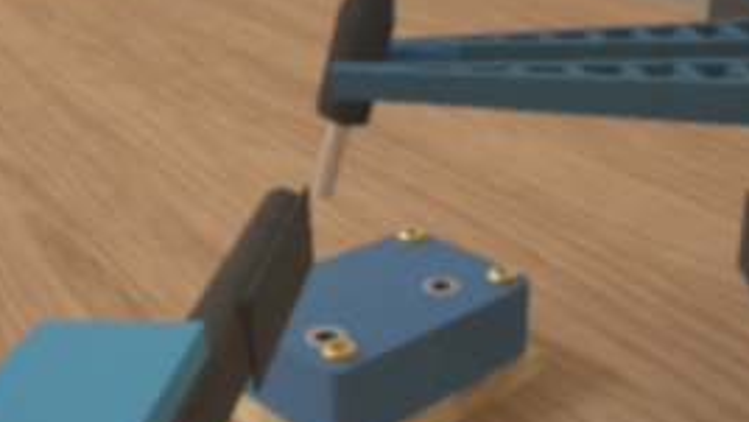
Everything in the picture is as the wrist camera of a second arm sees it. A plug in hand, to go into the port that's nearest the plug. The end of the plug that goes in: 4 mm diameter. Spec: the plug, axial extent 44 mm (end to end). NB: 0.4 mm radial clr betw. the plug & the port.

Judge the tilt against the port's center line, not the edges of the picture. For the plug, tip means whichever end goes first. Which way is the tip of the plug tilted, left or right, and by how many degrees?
Left, 14 degrees
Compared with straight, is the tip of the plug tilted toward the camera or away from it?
The tip is tilted 11° away from the camera.
